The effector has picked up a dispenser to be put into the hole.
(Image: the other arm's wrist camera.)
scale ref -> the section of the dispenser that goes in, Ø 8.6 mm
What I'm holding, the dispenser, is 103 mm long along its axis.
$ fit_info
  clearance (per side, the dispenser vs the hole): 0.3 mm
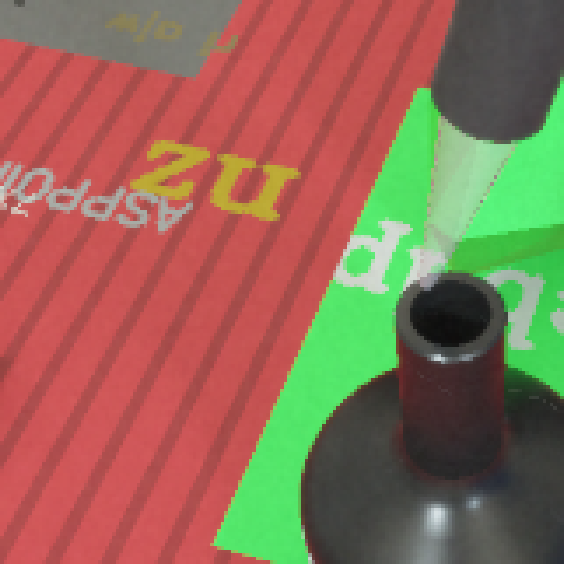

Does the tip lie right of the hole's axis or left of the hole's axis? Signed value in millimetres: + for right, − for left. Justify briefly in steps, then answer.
Tip at (425, 283), hole at (450, 313)
Gap along the axis ≈ 3.9 mm
Pushed straight in, it lands at (426, 304)
Its miss has a component of 23.6 px left
Scale that way ≈ 8.99 px/mm
Offset = 23.6 / 8.99 = 2.6 mm
Final answer: -2.6

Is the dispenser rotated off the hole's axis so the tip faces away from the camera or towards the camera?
Towards

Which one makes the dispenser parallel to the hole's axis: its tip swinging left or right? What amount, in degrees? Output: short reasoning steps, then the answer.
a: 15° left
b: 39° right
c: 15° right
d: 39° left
Tip at (425, 283)
30 mm back along its center line: (499, 70)
If it were straight, that would be at (416, 81)
The difference has a component of 83.9 px right
At about 10.87 px/mm, that's 83.9 / 10.87 = 7.7 mm
Its back end leans asin(7.7 / 30) = 15° that way, so its tip points left
Final answer: c

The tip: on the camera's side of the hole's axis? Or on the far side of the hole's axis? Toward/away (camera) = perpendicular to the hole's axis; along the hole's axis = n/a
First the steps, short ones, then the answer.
Tip at (425, 283), hole at (450, 313)
Gap along the axis ≈ 3.9 mm
Pushed straight in, it lands at (426, 304)
Its miss has a component of 9.1 px away from the camera
Scale that way ≈ 7.22 px/mm
Offset = 9.1 / 7.22 = 1.3 mm
Final answer: Far side

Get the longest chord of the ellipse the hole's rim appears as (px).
82 px

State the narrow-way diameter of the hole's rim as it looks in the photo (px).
66 px

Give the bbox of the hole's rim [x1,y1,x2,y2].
[409, 280, 491, 346]

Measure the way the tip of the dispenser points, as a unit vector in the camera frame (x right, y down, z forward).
[-0.26, 0.66, 0.71]
